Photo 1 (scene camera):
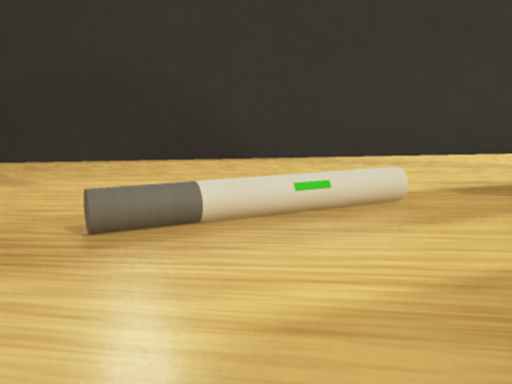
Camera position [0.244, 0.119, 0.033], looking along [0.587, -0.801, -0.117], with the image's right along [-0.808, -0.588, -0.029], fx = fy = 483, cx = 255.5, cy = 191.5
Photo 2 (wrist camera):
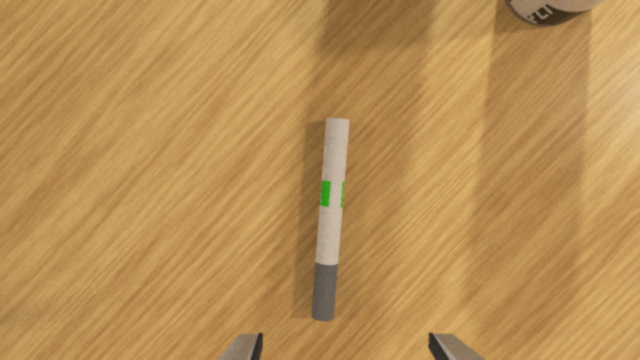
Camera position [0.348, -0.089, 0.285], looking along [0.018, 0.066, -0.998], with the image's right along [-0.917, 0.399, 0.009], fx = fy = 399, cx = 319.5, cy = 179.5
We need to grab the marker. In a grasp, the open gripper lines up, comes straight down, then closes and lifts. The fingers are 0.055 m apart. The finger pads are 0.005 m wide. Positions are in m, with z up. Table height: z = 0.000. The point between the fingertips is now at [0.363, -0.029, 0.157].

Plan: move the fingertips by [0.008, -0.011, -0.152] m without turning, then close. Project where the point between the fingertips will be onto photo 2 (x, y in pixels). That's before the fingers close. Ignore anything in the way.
[314, 230]

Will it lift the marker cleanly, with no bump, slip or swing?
Yes
